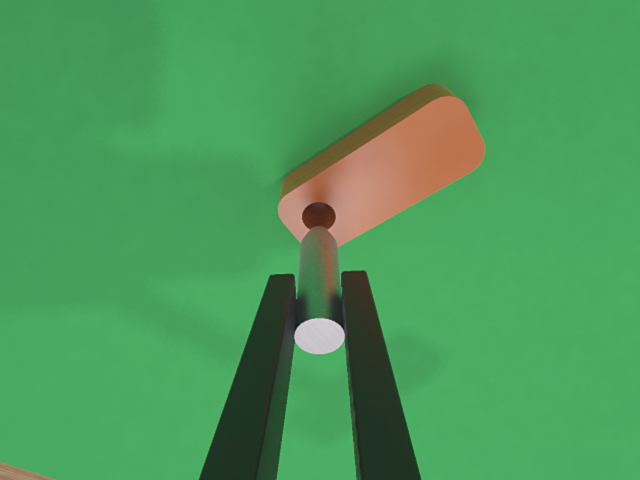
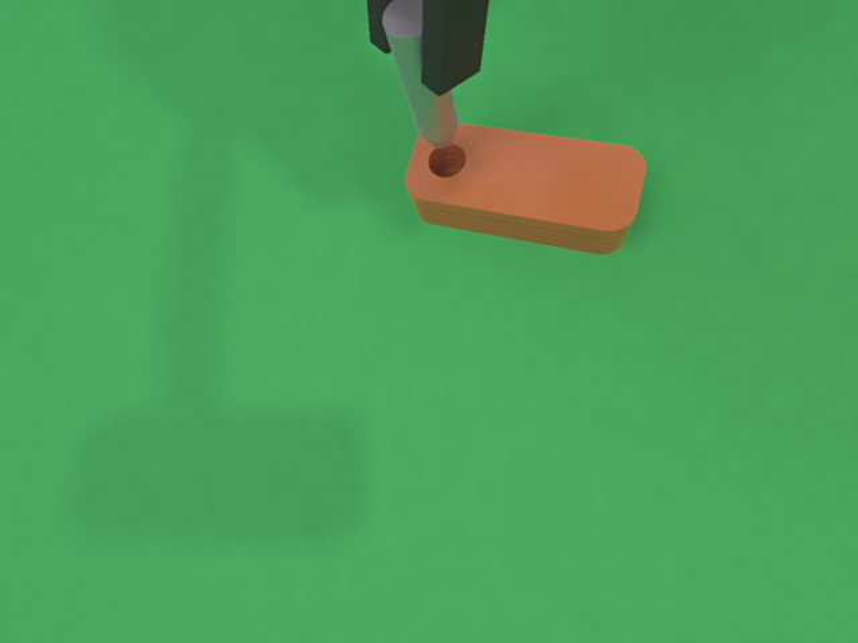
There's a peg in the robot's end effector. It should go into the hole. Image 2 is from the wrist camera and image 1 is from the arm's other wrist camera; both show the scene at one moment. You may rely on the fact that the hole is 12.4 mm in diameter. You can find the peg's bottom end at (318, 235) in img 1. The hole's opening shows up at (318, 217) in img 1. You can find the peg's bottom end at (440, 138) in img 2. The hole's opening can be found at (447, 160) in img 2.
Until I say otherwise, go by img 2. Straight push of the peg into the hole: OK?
Yes. It's lined up and straight, so slide it straight in.
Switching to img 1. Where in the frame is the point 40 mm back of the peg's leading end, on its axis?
(319, 318)
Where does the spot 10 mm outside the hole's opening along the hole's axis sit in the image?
(318, 231)
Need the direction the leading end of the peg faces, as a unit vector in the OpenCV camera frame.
[-0.01, -0.54, 0.84]
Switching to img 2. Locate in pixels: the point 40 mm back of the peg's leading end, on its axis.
(414, 37)
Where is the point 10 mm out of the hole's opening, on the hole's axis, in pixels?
(442, 142)
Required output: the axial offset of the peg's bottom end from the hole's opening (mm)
12 mm
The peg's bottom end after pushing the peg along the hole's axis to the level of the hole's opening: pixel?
(446, 160)
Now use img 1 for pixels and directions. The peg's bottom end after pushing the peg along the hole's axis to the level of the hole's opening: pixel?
(318, 217)
